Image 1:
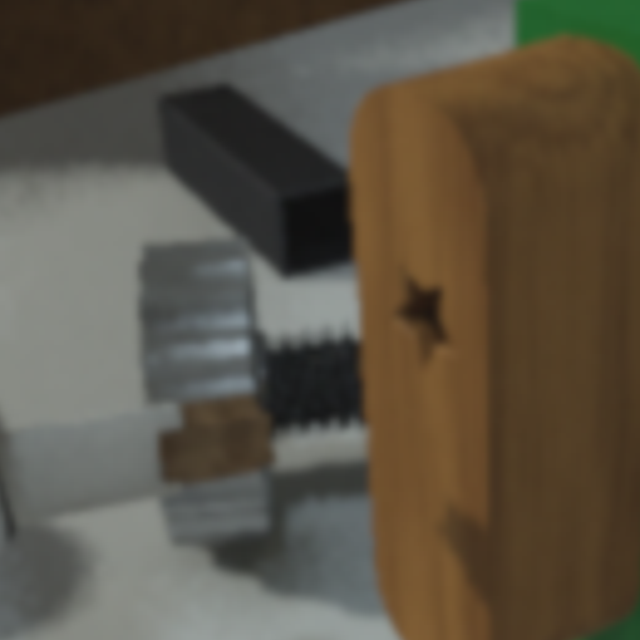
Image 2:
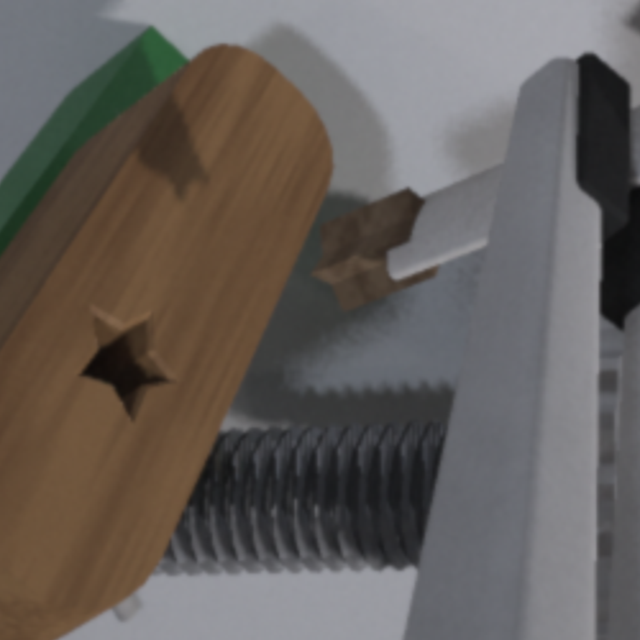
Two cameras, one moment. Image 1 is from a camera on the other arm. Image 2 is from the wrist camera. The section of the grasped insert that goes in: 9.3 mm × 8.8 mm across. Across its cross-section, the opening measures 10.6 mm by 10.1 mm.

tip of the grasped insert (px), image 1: (261, 433)
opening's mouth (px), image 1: (422, 320)
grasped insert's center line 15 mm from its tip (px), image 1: (135, 456)
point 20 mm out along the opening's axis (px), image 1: (262, 376)
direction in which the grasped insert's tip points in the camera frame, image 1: [0.89, -0.22, 0.40]
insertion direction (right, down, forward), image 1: [0.83, -0.37, 0.41]
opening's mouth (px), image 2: (127, 358)
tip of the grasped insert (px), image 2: (339, 265)
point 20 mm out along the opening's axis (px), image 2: (257, 268)
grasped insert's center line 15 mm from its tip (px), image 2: (444, 223)
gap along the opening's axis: 15.4 mm
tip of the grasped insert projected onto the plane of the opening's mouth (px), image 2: (245, 328)
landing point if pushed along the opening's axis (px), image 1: (373, 391)

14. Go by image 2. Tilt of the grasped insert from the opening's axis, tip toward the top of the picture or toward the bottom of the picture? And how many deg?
up, 9°

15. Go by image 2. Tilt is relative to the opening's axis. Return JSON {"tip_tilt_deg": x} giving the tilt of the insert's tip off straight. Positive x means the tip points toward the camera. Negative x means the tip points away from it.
{"tip_tilt_deg": -4}

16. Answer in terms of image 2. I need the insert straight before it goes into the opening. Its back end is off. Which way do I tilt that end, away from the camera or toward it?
Away from the camera.

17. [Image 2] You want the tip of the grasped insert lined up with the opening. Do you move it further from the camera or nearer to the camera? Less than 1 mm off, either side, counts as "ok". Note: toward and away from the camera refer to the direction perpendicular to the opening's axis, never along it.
nearer

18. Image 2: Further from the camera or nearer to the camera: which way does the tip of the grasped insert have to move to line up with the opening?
nearer

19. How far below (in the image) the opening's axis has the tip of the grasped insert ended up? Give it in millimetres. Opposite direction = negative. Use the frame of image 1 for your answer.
+5.6

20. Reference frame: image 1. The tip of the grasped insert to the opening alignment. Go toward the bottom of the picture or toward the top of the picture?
up
